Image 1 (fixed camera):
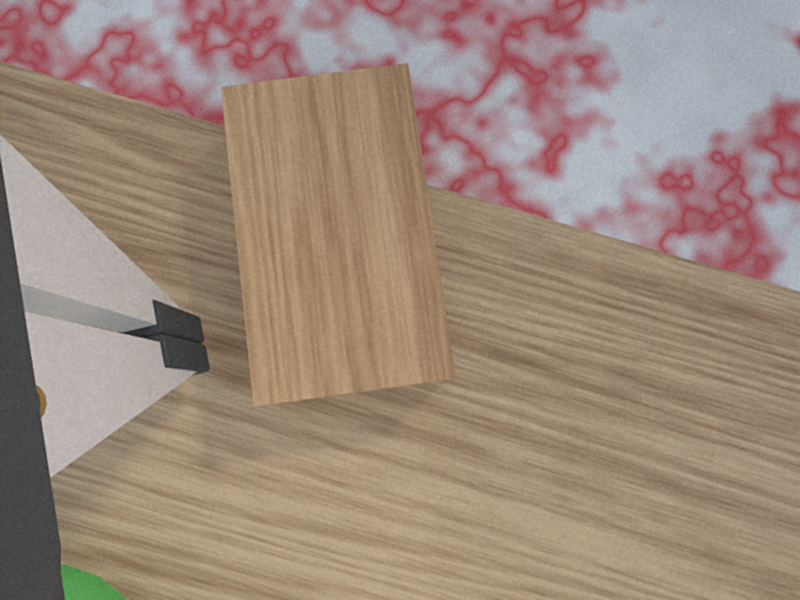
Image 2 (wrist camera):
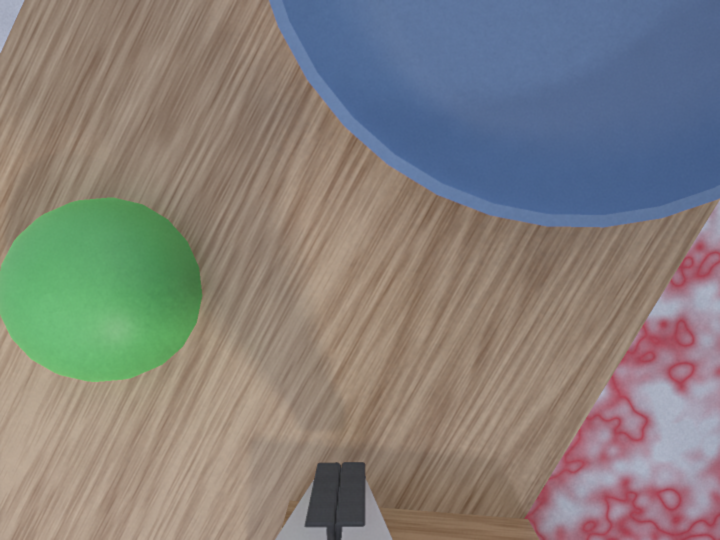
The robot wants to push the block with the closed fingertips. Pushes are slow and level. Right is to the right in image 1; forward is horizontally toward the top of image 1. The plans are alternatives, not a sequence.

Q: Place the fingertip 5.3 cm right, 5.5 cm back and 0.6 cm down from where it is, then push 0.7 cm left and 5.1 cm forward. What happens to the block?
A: It slides along with almost no turn.

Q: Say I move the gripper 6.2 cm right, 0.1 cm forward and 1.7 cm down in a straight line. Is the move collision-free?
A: No

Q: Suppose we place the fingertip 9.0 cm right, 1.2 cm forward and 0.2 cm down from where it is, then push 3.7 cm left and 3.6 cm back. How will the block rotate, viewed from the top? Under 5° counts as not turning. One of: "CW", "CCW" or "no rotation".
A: CW

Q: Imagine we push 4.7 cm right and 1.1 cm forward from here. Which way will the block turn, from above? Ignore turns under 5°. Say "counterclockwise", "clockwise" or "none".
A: counterclockwise

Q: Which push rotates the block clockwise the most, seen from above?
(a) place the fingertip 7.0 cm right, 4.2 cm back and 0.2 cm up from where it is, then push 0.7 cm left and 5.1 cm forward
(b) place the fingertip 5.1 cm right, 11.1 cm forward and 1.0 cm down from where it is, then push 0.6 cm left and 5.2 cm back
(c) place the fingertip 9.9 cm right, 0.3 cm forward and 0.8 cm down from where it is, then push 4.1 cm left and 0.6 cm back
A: (c)

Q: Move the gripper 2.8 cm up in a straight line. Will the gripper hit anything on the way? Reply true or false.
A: false

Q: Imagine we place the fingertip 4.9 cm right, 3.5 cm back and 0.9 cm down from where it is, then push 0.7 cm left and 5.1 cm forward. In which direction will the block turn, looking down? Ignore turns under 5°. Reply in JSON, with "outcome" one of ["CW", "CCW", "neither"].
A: {"outcome": "neither"}

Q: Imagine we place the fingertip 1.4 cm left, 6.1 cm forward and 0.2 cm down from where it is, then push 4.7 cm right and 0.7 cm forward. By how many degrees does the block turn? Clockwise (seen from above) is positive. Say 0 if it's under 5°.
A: 25

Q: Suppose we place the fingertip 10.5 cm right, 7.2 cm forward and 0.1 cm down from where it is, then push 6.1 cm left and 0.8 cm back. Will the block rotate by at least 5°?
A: Yes

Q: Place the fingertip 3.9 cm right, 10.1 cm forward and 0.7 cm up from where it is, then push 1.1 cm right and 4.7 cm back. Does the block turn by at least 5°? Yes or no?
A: Yes
